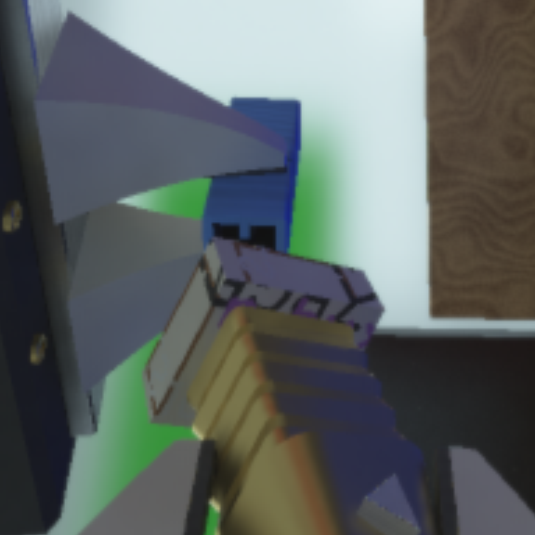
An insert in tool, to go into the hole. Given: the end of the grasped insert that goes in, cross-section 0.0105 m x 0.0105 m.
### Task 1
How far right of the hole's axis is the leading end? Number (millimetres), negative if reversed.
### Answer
-0.8
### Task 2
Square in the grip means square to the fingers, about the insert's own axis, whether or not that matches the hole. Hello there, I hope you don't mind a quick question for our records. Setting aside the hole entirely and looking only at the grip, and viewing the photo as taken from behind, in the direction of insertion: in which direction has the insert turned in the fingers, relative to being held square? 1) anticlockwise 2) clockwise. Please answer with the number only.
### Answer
2
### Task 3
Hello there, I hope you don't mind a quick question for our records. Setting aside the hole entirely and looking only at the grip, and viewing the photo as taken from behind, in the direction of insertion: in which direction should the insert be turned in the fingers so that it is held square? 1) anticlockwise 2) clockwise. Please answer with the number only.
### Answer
1
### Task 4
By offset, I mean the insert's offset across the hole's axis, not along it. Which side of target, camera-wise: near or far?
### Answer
Near.
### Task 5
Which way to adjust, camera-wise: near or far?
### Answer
Far.
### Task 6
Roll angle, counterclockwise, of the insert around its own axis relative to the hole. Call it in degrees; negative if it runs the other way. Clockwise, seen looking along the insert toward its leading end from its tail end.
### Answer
-29
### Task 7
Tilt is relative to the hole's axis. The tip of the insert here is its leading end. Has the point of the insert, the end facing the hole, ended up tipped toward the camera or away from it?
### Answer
Away from it
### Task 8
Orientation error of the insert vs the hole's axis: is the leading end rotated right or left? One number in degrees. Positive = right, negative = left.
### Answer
-21
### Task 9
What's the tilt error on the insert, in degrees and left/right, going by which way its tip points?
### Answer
21° left
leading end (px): x=237, y=263
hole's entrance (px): x=244, y=247
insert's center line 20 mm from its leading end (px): x=267, y=347
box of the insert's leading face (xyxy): [207, 240, 266, 285]
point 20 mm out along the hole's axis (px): x=227, y=345
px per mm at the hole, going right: 5.2
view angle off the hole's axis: 50°
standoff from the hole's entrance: 7.7 mm
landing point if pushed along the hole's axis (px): x=243, y=228
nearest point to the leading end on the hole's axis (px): x=238, y=282
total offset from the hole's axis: 4.9 mm
